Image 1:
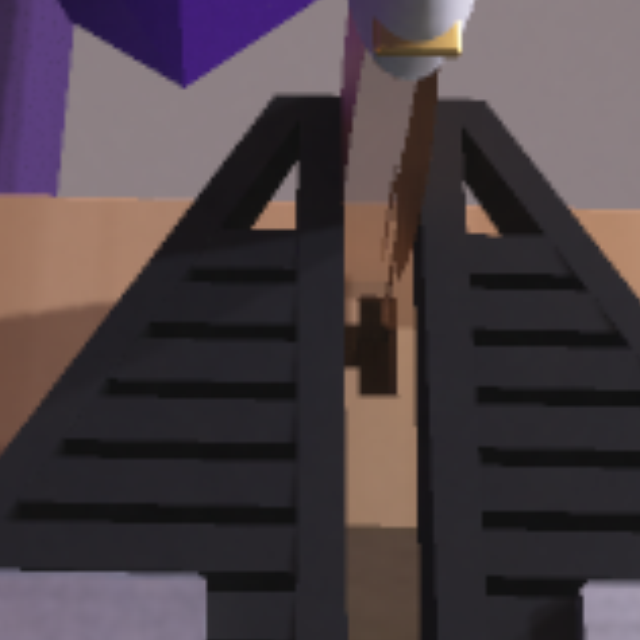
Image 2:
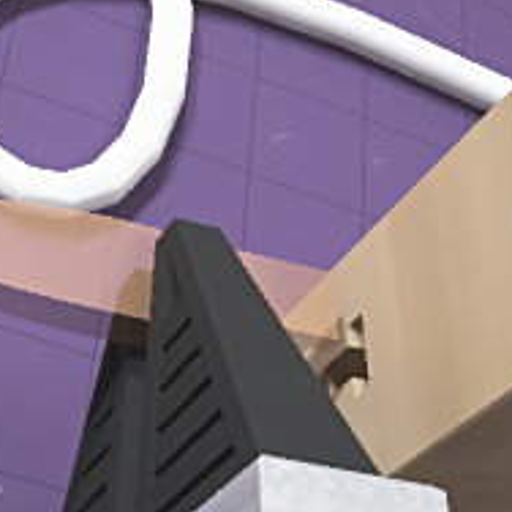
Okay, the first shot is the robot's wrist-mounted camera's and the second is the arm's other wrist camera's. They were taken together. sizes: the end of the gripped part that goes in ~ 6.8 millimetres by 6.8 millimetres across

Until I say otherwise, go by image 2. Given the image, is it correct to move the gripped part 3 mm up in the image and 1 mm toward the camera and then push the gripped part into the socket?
No. That move goes the wrong way. Move the gripped part 3 mm down in the image and 1 mm toward the camera. Then push it straight in.
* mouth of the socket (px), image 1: (340, 345)
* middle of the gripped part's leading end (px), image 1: (362, 282)
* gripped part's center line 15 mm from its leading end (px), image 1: (378, 157)
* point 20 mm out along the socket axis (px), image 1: (359, 184)
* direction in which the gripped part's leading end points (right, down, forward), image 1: [-0.03, 0.49, 0.87]
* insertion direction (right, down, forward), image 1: [-0.03, 0.49, 0.87]
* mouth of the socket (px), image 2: (344, 367)
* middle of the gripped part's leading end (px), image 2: (317, 325)
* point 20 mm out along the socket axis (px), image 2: (136, 323)
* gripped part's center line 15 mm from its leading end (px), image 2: (161, 290)
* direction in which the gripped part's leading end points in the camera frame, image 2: [0.93, 0.19, 0.32]
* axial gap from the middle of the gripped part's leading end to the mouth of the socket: 3 mm
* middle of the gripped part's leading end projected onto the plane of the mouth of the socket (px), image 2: (348, 332)
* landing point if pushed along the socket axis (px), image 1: (359, 305)
